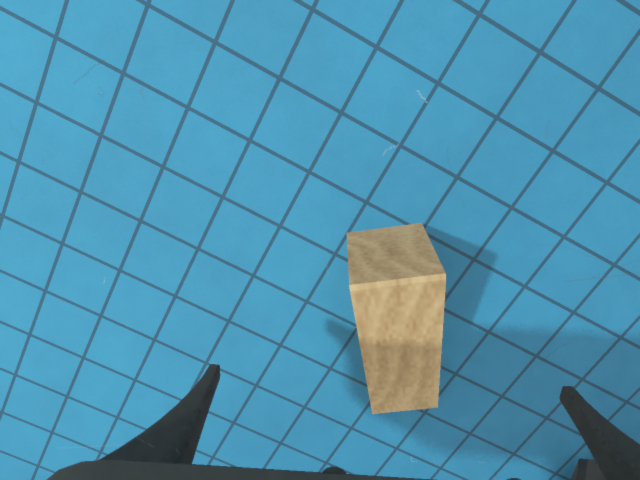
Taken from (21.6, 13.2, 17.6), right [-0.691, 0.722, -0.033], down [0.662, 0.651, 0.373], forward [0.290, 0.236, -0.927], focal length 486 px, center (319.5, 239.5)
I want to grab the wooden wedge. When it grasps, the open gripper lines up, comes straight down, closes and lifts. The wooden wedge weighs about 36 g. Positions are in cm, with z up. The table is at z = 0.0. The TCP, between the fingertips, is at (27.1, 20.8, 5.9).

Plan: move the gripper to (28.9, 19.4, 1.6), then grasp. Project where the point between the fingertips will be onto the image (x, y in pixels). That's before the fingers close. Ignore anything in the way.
(319, 316)

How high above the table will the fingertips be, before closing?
1.6 cm

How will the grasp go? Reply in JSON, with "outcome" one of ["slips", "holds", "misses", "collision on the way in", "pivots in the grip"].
{"outcome": "holds"}

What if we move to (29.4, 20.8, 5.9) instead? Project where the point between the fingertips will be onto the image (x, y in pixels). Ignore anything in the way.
(335, 424)

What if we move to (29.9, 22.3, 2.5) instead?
(353, 390)

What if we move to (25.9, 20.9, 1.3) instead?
(402, 287)
